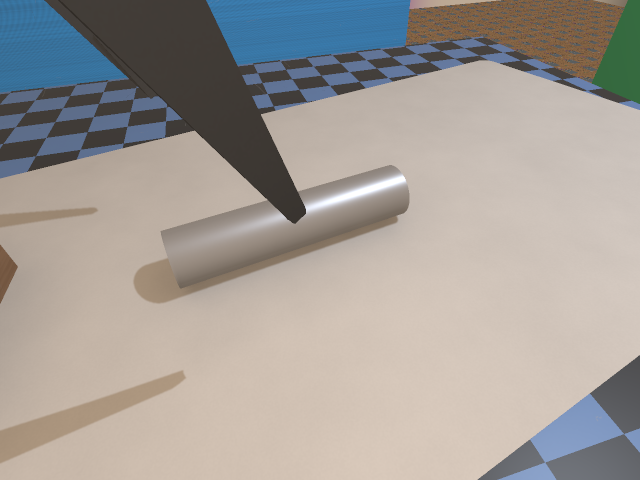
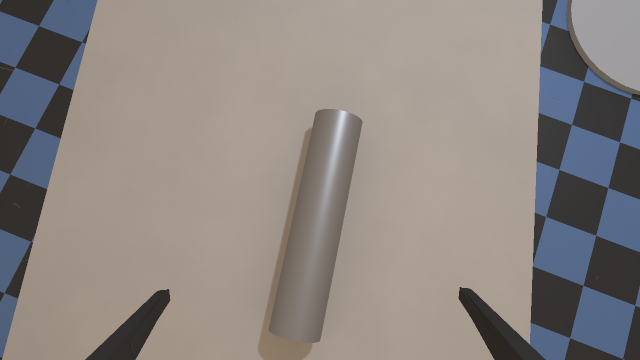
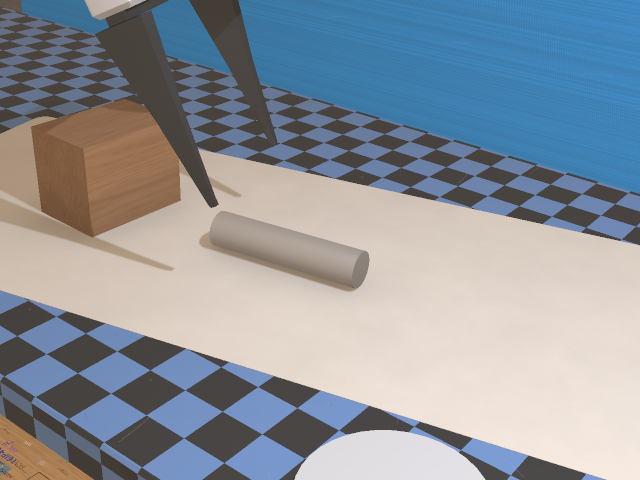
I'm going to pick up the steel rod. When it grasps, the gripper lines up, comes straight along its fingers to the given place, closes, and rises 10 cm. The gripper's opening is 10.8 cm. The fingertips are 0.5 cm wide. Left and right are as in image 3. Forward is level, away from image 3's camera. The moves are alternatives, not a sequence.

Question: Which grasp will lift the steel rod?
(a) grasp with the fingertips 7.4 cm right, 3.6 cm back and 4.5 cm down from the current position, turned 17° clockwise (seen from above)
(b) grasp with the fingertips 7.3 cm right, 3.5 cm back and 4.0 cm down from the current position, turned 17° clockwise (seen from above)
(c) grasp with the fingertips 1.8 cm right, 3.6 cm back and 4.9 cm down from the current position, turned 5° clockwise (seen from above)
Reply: (c)
